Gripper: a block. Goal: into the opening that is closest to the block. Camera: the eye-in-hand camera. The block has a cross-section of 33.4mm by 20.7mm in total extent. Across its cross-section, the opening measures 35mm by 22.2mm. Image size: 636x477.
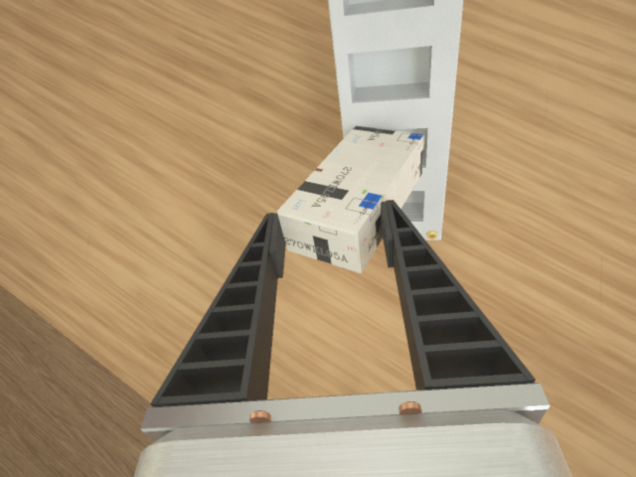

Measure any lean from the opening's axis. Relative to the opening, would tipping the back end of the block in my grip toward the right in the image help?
Yes
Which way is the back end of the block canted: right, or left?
It's canted left.
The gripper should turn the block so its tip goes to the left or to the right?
So the tip goes to the left.
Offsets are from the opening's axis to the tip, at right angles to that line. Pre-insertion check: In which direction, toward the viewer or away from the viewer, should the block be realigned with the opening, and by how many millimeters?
Away from the viewer, 4.9 mm
